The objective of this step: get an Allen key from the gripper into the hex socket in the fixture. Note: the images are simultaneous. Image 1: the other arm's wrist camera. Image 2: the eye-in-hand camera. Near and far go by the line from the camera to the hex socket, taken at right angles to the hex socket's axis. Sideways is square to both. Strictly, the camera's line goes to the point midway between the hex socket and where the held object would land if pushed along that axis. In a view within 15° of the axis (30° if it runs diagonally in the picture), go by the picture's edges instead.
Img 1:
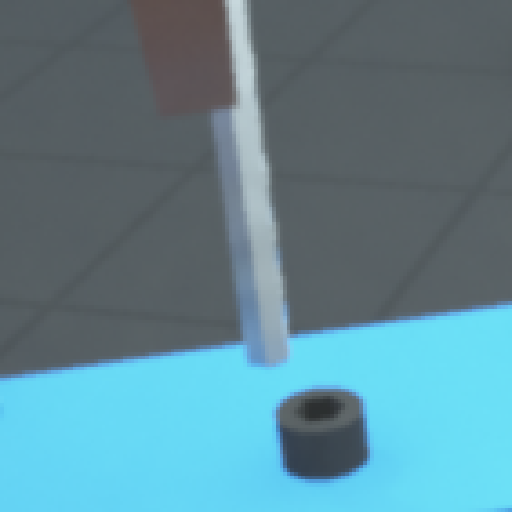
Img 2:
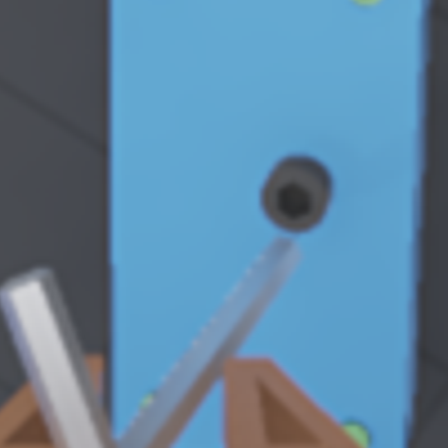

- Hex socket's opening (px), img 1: (319, 408)
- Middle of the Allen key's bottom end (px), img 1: (269, 359)
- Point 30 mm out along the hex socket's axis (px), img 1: (272, 60)
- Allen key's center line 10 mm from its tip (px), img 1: (253, 242)
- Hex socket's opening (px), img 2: (293, 201)
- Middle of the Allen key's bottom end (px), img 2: (285, 251)
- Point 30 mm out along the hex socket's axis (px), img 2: (230, 330)
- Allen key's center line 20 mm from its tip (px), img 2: (222, 337)
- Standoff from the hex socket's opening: 5.2 mm
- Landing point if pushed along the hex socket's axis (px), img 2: (293, 232)
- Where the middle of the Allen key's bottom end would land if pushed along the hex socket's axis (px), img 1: (277, 416)
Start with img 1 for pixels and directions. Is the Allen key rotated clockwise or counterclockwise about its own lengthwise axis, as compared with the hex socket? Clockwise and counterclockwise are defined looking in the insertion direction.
Counterclockwise
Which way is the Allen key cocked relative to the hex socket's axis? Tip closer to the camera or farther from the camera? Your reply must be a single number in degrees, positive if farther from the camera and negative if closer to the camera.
-5
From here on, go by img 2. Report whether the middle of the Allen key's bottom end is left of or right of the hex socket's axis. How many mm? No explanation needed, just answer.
1.4 mm right
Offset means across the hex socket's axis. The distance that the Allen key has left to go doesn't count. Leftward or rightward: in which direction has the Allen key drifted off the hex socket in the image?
Rightward
